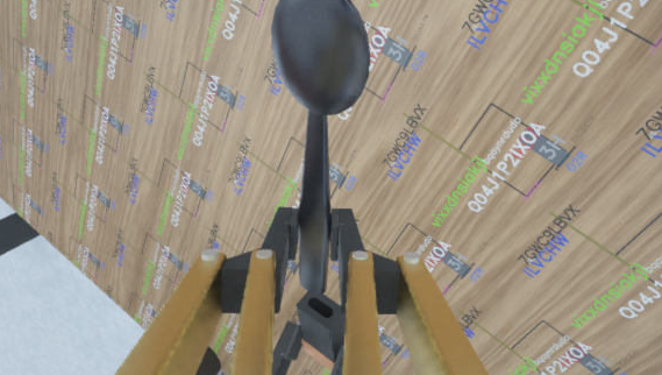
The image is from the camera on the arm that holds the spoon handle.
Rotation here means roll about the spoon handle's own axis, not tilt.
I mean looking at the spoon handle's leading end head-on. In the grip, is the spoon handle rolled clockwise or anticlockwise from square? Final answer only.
anticlockwise
